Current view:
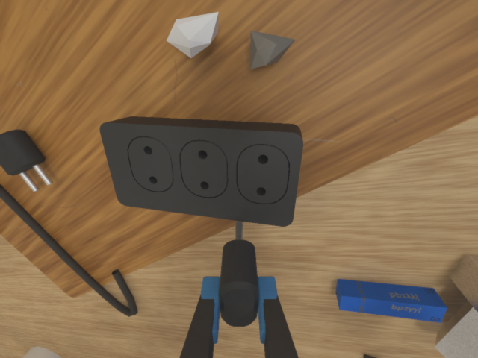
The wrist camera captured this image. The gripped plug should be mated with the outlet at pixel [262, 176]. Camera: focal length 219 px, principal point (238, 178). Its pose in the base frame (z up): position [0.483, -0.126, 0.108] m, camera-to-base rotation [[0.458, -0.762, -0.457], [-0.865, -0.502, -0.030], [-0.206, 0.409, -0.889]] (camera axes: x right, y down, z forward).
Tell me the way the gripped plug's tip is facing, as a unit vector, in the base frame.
[-0.02, 0.22, -0.98]
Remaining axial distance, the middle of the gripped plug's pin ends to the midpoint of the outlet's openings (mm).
3.6 mm
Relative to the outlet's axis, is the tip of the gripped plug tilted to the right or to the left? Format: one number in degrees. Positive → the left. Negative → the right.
12.7
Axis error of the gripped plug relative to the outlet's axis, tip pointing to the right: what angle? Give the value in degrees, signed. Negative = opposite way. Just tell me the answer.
-12.7
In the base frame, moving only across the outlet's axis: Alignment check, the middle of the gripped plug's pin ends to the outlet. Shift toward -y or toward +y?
+y
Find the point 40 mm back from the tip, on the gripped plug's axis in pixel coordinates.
(238, 298)
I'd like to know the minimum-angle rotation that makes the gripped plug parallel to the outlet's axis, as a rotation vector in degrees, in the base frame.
[-13, -1, 0]
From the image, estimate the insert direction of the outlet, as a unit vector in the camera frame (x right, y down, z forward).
[0.21, -0.41, 0.89]
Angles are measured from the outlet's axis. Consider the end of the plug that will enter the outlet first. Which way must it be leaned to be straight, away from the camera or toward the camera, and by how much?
Away from the camera, 1.9°
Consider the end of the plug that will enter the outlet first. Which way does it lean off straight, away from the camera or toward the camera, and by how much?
Toward the camera, 1.9°
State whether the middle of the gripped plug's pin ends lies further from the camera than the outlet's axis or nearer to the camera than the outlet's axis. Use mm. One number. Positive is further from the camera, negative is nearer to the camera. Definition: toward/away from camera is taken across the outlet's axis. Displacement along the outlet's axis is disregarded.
41.1
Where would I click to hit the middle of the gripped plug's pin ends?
(238, 235)
